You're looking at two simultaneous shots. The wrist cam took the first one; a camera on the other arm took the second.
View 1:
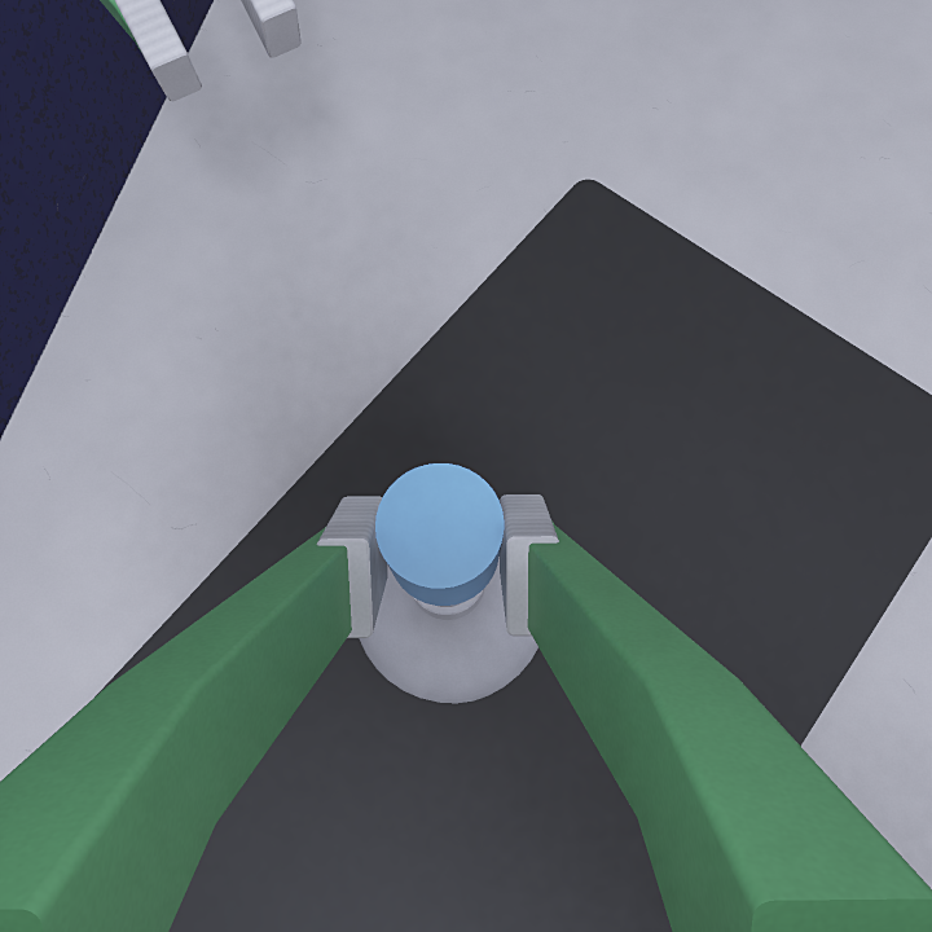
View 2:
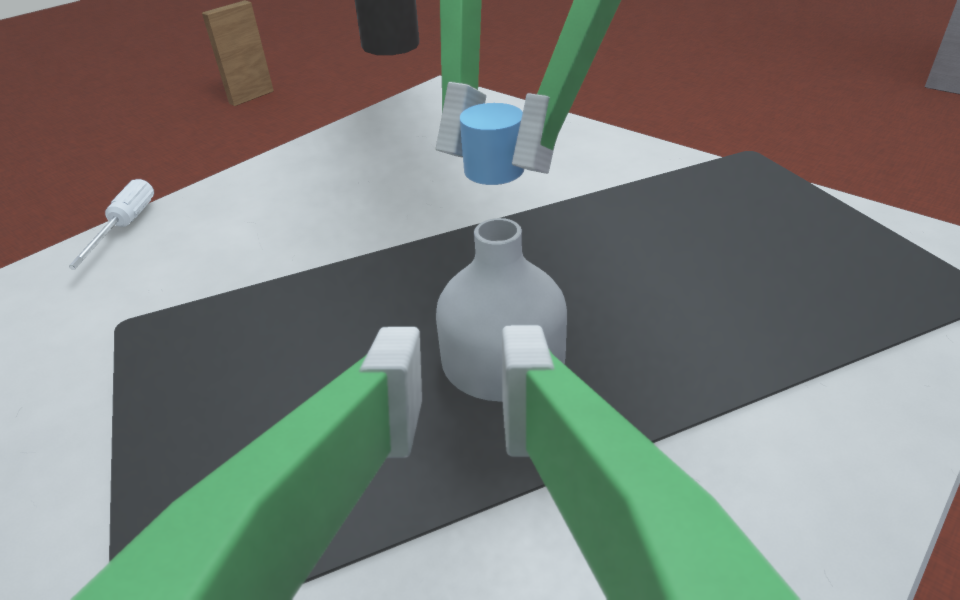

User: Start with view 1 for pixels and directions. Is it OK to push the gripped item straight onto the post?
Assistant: Yes. It's lined up and straight, so slide it straight on.
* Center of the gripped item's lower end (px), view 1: (443, 550)
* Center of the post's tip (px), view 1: (446, 574)
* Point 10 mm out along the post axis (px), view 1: (445, 568)
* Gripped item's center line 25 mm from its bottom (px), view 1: (439, 525)
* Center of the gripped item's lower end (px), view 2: (494, 170)
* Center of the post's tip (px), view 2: (497, 230)
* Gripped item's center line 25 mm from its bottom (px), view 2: (491, 118)
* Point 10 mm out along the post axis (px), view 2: (496, 212)
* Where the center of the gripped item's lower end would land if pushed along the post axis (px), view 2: (496, 230)
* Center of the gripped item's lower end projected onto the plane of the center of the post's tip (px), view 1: (447, 573)
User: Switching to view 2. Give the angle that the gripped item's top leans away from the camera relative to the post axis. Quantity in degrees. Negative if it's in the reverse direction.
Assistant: 0
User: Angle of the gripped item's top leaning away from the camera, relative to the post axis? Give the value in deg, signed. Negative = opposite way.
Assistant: 0
